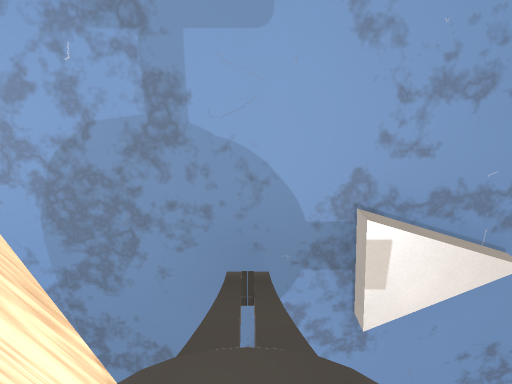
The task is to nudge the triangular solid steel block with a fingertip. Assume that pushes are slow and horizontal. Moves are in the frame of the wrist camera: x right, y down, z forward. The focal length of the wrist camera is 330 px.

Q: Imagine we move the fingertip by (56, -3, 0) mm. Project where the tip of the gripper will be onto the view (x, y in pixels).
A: (376, 268)

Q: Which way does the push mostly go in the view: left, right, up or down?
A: right

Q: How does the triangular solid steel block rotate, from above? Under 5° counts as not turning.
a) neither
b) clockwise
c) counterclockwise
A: a
